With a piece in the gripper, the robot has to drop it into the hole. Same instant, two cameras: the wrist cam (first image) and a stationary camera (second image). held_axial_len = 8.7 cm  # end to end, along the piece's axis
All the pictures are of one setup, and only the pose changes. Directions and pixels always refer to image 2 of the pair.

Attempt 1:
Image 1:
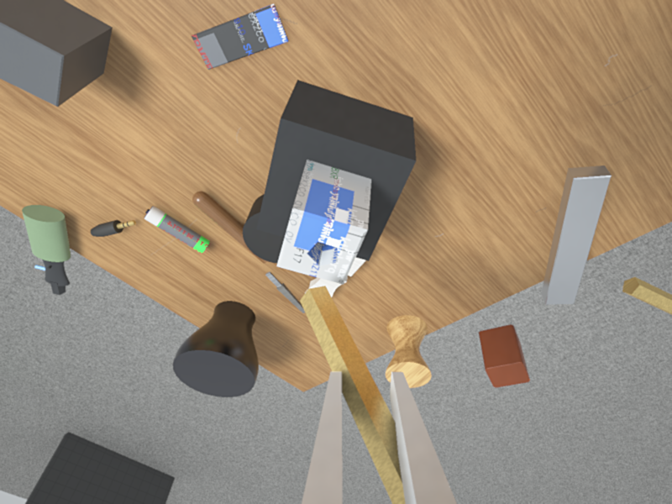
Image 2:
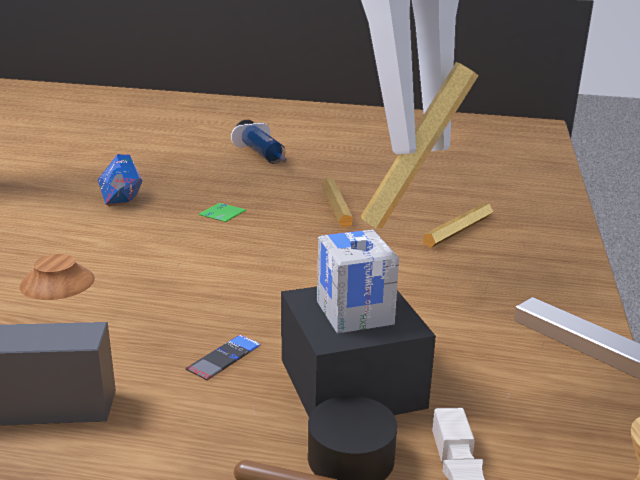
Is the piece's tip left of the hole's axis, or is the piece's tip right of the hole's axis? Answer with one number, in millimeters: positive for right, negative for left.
+3.6
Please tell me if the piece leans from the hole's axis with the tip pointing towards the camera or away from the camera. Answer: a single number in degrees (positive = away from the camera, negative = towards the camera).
-12
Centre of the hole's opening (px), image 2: [362, 245]

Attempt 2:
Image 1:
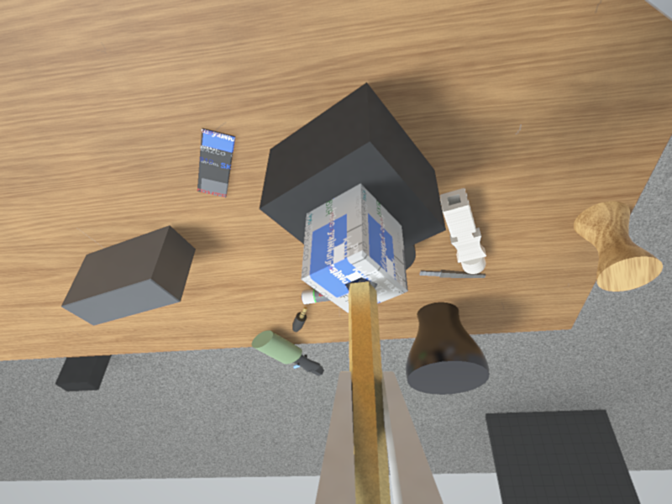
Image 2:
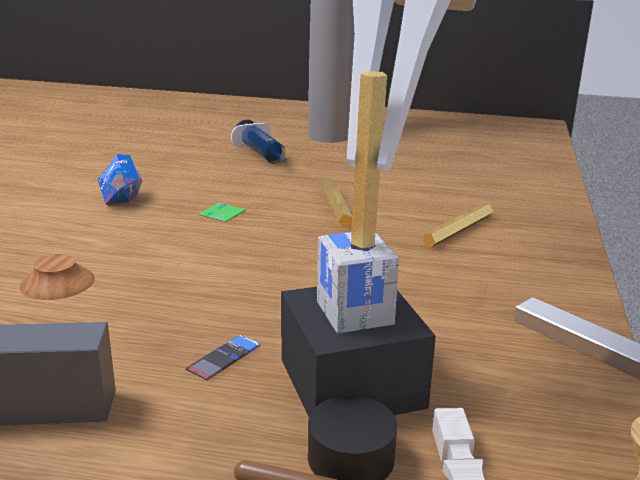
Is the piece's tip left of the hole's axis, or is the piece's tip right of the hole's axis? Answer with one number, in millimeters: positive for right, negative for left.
+0.2
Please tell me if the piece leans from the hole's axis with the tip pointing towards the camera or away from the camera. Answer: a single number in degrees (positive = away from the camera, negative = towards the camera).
-1
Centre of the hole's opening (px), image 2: [362, 245]

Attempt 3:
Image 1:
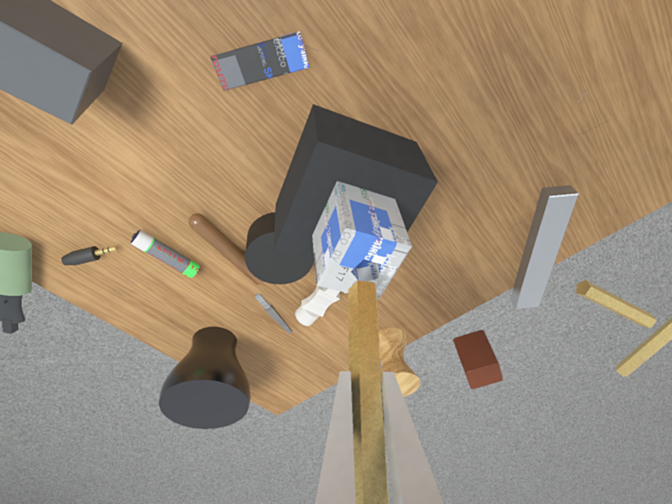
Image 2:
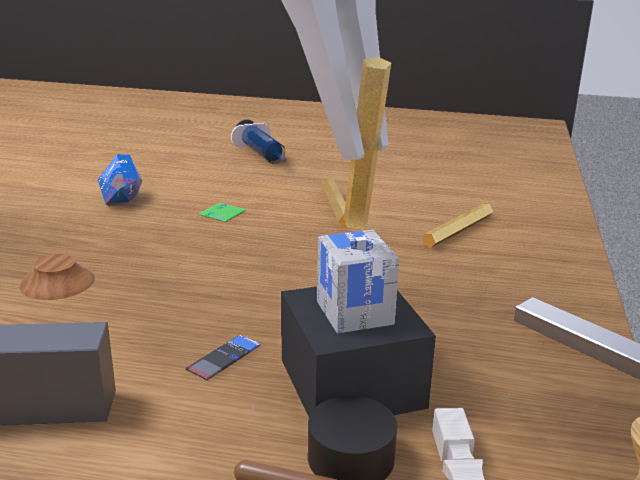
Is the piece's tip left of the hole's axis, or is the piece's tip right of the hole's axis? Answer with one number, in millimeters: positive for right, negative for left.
-4.2
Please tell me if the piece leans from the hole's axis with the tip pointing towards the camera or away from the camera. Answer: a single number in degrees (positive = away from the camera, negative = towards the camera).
+13
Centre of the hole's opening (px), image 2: [362, 245]
